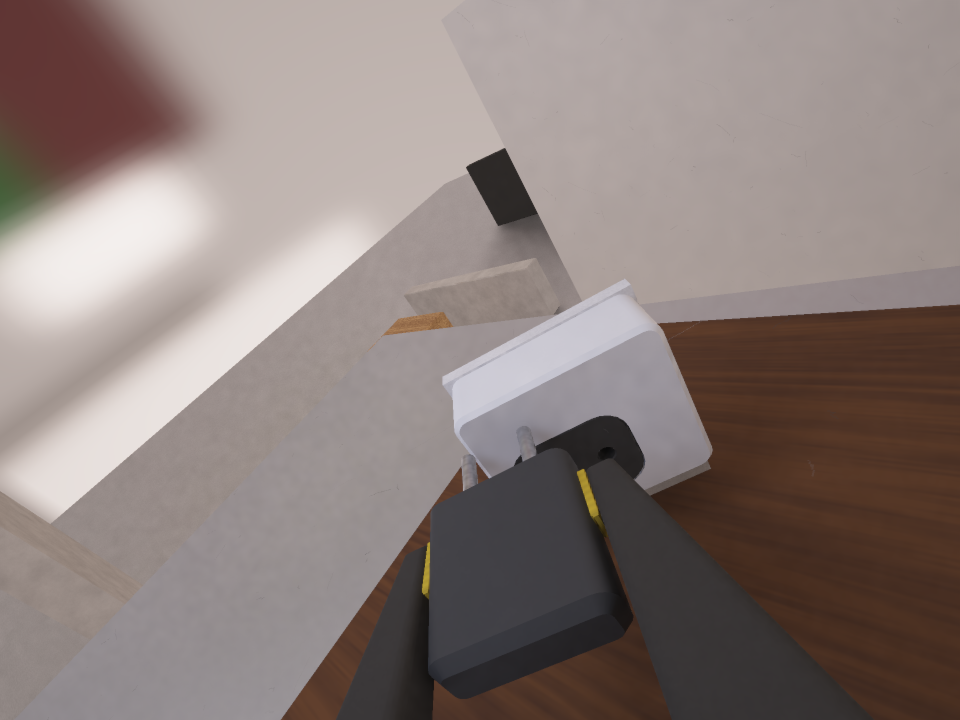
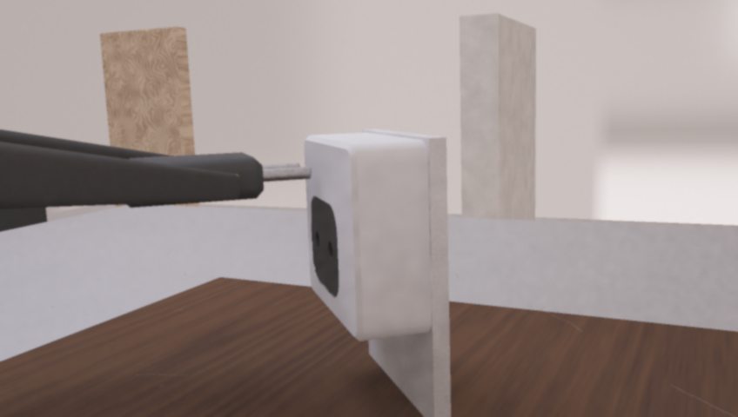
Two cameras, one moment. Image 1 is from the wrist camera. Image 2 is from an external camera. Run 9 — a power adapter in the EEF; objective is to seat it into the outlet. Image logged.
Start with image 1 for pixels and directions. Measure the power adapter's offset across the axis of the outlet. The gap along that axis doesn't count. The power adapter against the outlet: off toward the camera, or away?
toward the camera
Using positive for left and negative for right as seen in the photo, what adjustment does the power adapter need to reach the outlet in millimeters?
-23.1 mm
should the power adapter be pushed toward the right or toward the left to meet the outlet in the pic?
toward the right
